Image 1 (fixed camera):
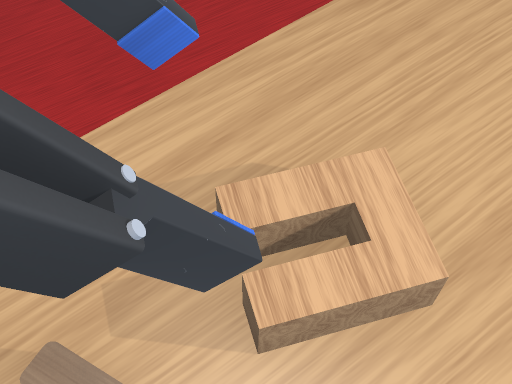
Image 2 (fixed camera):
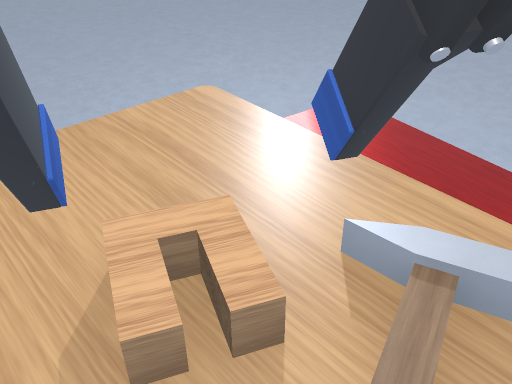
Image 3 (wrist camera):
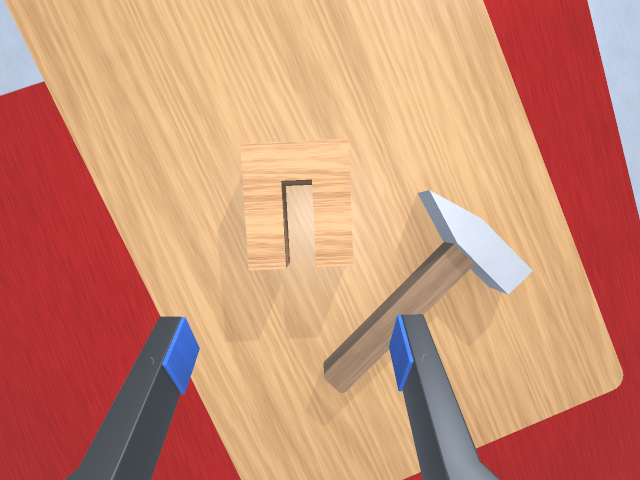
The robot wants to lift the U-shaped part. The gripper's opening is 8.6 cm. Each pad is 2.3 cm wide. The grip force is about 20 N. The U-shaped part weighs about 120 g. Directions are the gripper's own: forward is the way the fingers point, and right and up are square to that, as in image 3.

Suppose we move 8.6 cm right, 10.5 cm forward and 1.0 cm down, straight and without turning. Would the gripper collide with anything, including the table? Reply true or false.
true

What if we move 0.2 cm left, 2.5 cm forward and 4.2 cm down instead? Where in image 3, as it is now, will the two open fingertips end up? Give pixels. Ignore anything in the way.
(222, 337) and (369, 335)

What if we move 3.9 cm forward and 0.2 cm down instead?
(217, 272) and (377, 271)

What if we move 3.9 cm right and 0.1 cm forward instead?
(284, 329) and (480, 327)

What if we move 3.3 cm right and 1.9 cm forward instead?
(275, 298) and (453, 297)

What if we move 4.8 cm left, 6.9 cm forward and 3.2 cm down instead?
(166, 271) and (294, 270)

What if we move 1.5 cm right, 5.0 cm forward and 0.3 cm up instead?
(247, 251) and (402, 250)

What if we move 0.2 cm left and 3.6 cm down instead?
(208, 373) and (377, 371)

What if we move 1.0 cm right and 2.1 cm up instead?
(205, 301) and (426, 299)
